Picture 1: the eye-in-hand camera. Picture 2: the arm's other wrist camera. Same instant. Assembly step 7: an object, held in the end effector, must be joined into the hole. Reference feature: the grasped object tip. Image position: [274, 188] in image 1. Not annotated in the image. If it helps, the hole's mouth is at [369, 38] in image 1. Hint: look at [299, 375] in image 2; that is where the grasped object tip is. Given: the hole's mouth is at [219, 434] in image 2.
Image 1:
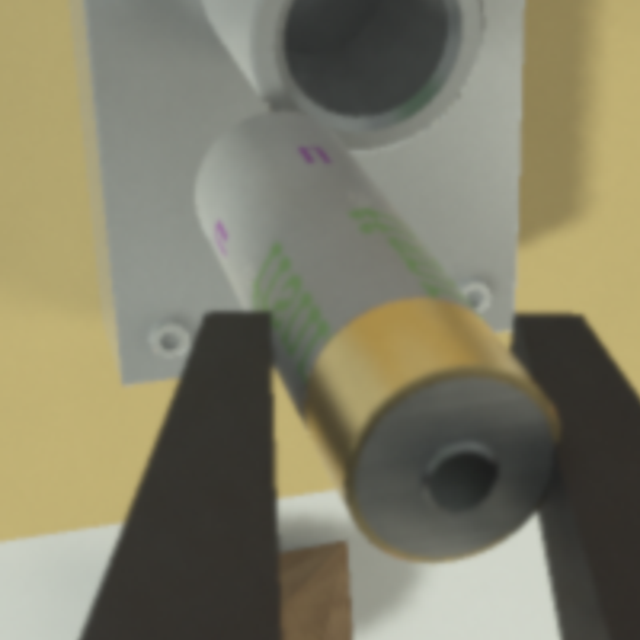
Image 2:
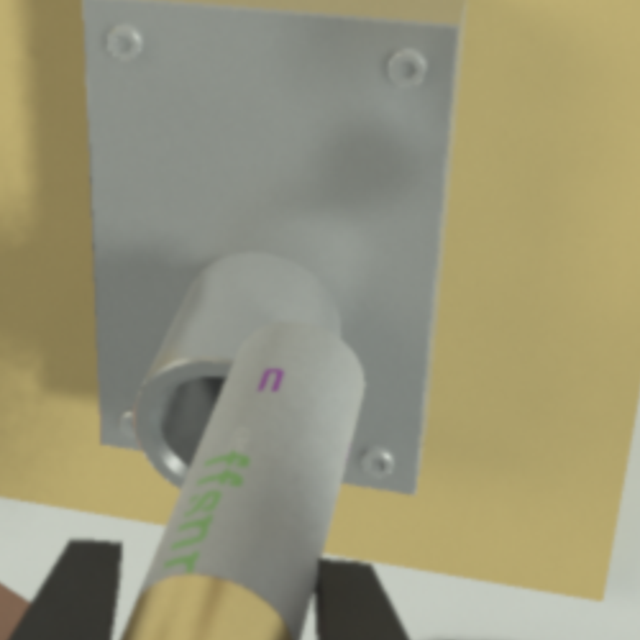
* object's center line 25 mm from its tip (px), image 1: [349, 305]
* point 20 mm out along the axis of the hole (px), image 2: [174, 551]
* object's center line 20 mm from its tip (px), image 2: [261, 491]
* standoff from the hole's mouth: 0.0024 m
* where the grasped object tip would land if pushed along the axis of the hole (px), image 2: [303, 362]
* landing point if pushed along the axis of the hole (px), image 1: [268, 178]
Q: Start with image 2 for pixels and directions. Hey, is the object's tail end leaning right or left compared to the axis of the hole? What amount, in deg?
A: 0.5° left
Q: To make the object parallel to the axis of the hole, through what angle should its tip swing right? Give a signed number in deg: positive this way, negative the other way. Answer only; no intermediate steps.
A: -0.5
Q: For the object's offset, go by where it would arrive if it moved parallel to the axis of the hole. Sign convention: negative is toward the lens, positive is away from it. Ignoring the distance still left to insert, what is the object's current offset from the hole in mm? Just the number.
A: -13.7
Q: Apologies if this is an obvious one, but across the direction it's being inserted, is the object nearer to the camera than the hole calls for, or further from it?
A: nearer
